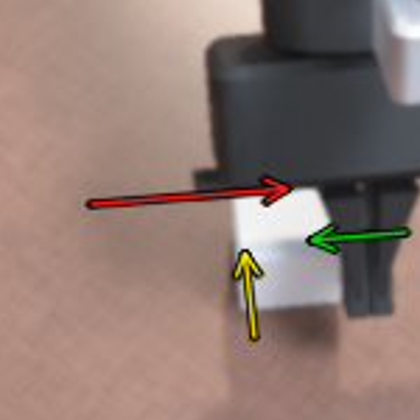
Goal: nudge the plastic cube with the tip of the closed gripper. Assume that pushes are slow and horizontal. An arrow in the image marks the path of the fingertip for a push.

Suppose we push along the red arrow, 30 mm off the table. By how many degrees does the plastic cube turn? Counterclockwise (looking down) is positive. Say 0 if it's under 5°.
-41
